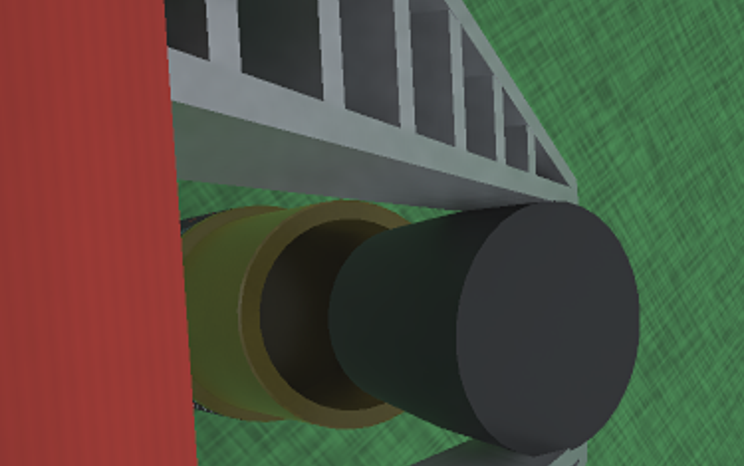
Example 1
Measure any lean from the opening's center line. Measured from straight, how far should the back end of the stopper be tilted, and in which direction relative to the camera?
6°, toward the camera
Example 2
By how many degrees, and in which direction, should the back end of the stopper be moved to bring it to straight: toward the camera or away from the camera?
6°, toward the camera
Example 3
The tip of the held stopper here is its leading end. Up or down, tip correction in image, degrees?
Down 3°
